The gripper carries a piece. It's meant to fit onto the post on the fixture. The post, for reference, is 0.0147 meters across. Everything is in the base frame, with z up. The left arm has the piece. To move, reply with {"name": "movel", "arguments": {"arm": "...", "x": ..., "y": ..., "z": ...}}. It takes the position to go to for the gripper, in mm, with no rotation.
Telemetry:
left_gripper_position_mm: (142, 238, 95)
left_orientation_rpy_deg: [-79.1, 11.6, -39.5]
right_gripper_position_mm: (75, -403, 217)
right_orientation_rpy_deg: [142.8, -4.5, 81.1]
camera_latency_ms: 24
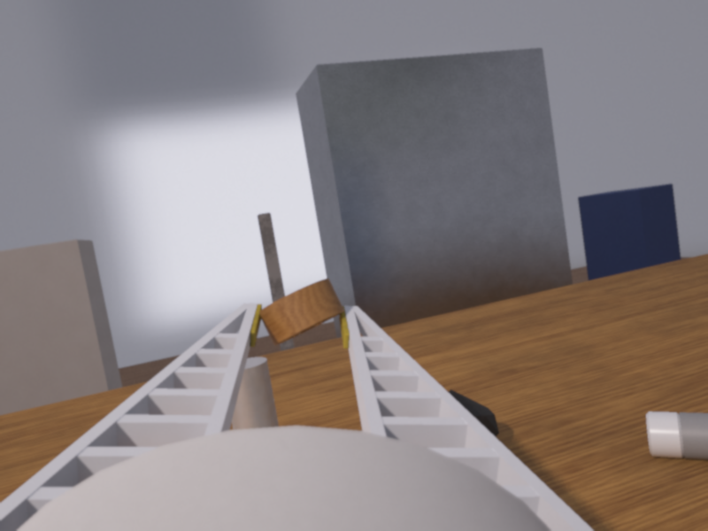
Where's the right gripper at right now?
(75, -403, 217)
